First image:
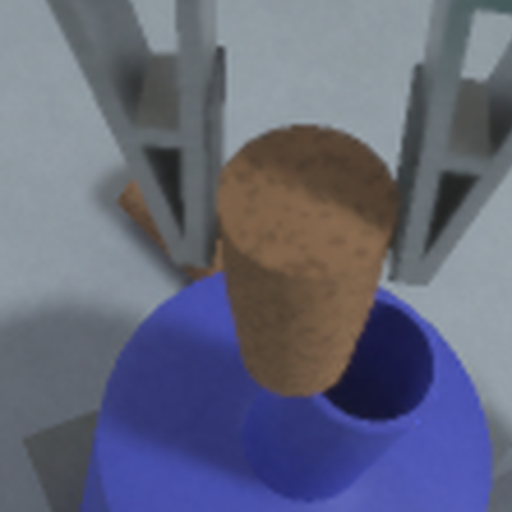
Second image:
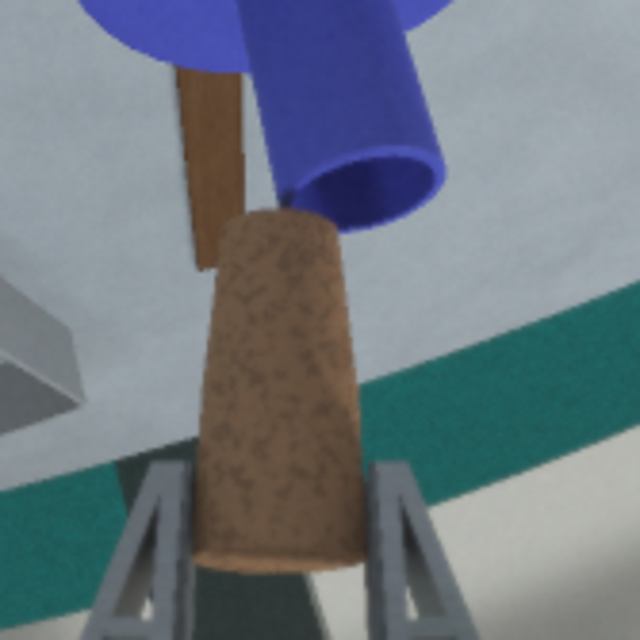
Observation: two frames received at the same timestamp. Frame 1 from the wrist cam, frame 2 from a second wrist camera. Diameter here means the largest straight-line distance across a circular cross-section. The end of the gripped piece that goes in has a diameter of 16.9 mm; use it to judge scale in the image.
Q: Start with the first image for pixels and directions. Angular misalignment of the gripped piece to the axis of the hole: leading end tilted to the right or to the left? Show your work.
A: Leading end at (295,347)
30 mm back along its center line: (304,235)
If it were straight, that would be at (356,249)
The difference has a component of 50.2 px to the left
At about 9.44 px/mm, that's 50.2 / 9.44 = 5.3 mm
Its tail end leans asin(5.3 / 30) = 10° that way, so its leading end points to the right
Answer: Right
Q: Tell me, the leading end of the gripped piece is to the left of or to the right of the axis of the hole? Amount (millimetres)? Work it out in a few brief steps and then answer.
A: Leading end at (295,347), hole at (370,358)
Gap along the axis ≈ 2.9 mm
Pushed straight in, it lands at (290,355)
Its miss has a component of 80.9 px to the left
Scale that way ≈ 7.54 px/mm
Offset = 80.9 / 7.54 = 10.7 mm
Answer: 10.7 mm left
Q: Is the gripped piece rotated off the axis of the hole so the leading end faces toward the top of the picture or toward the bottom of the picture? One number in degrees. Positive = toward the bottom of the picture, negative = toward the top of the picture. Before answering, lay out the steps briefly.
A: Leading end at (295,347)
30 mm back along its center line: (304,235)
If it were straight, that would be at (356,249)
The difference has a component of 11.7 px toward the top of the picture
At about 8.41 px/mm, that's 11.7 / 8.41 = 1.4 mm
Its tail end leans asin(1.4 / 30) = 3° that way, so its leading end points toward the bottom of the picture
Answer: 3
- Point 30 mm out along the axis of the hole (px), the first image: (445,268)
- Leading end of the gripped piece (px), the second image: (279,236)
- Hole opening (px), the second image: (364,195)
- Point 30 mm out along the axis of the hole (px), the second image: (424,437)
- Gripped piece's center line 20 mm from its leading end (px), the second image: (279,399)
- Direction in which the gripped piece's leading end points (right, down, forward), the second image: [0.00, -0.81, 0.59]
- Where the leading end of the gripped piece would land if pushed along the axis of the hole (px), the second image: (275,215)
